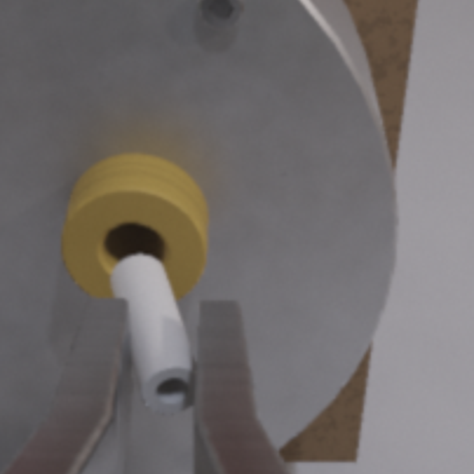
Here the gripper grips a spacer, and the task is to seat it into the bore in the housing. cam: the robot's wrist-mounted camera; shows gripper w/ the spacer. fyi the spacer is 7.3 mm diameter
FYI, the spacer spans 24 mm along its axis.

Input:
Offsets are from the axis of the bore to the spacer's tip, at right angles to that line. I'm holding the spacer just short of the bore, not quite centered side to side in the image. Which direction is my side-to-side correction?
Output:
Leftward.
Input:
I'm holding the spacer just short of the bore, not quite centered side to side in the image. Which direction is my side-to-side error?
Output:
Rightward.
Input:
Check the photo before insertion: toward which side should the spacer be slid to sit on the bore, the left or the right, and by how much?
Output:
The left, 1.0 mm
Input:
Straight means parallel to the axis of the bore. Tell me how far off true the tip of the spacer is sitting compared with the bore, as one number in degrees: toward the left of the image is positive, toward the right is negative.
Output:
13°
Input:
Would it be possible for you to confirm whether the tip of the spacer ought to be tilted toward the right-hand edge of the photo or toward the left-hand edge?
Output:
It ought to be tilted toward the right-hand edge.
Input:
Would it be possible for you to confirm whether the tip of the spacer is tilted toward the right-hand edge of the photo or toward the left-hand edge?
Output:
It is tilted toward the left-hand edge.
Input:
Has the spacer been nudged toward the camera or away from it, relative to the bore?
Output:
Away from it
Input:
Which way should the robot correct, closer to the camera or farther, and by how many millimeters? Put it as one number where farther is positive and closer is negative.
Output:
-0.6 mm
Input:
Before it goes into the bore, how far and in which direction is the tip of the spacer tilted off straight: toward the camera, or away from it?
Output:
3° away from the camera
